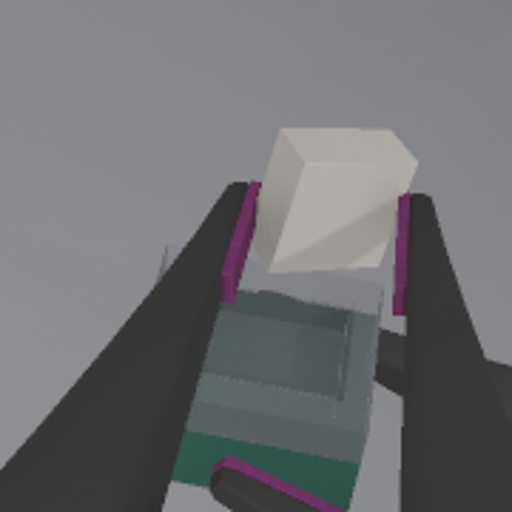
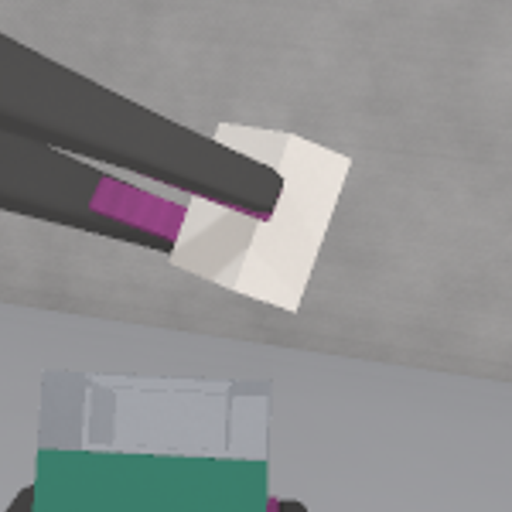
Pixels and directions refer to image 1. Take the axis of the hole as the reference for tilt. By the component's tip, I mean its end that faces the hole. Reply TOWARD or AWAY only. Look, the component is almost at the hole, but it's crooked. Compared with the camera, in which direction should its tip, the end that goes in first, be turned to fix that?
AWAY

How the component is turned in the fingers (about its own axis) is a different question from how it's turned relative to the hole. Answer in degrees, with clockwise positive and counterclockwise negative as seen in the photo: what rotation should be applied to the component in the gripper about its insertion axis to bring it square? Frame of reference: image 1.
+32°

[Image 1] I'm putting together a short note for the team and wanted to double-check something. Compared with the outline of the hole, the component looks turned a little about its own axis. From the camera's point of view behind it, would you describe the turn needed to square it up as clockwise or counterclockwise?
Clockwise

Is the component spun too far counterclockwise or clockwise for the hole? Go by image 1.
Counterclockwise

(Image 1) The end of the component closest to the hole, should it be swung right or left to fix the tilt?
It should be swung right.

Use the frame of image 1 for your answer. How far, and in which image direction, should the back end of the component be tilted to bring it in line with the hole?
9° to the left

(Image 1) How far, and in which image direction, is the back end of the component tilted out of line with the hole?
9° to the right

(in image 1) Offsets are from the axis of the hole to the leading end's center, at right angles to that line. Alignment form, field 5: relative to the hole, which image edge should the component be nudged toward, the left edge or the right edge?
Left edge

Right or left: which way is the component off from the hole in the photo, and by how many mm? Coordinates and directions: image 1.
Right, 7 mm

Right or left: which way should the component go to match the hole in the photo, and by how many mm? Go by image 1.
Left, 7 mm

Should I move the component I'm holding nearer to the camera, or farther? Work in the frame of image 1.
I should move it nearer.
